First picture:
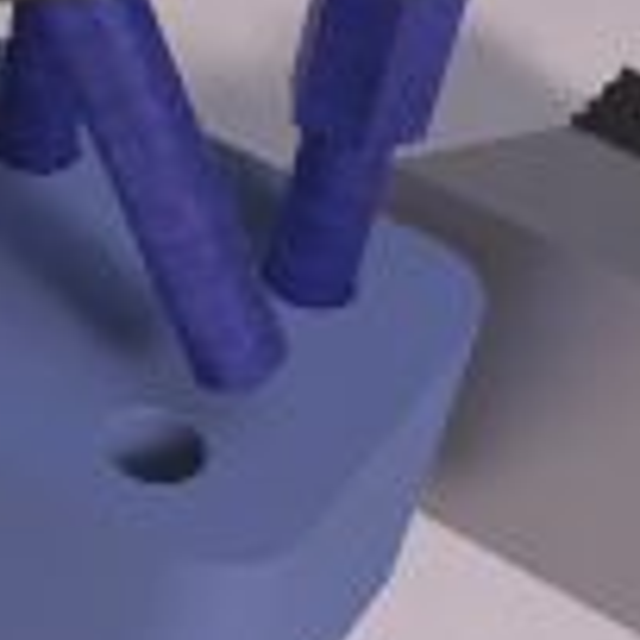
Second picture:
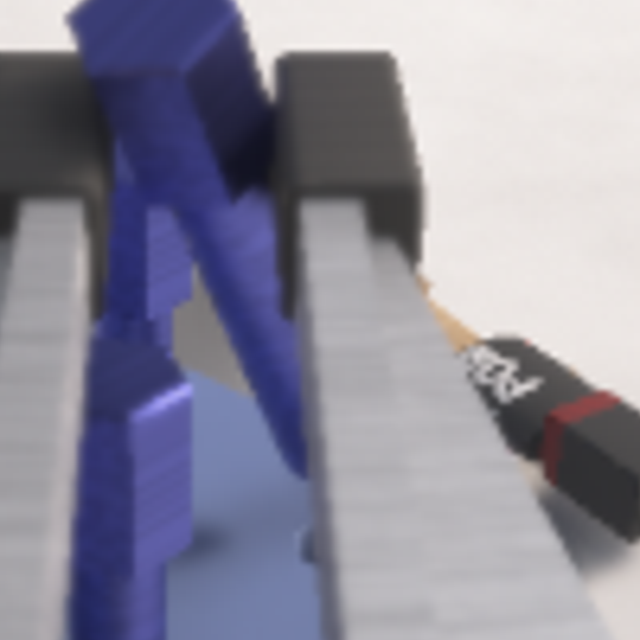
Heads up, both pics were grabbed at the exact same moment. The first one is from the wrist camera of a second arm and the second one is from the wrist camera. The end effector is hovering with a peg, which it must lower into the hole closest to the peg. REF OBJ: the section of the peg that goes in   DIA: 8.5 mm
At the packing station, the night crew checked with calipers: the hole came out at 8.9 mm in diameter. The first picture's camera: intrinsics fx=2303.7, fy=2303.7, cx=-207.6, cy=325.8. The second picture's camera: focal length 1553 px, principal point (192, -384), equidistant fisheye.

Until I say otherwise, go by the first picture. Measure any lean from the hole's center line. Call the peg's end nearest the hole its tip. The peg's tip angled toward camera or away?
toward

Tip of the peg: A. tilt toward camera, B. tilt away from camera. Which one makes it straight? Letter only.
B

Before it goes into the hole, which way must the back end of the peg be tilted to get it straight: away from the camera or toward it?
The back end must be tilted 3° toward the camera.

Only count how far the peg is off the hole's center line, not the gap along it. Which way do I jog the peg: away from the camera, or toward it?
toward

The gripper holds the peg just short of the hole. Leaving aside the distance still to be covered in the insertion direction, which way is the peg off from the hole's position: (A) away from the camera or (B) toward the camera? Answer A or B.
A

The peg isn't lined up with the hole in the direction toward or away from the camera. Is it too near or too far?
Too far

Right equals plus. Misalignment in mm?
6.0 mm

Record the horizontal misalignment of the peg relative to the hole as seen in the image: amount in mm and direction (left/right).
6.0 mm right

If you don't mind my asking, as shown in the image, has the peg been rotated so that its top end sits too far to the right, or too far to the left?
Its top end sits 30° too far to the left.

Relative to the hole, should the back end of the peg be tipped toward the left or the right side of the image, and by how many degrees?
Toward the right side, 30 degrees
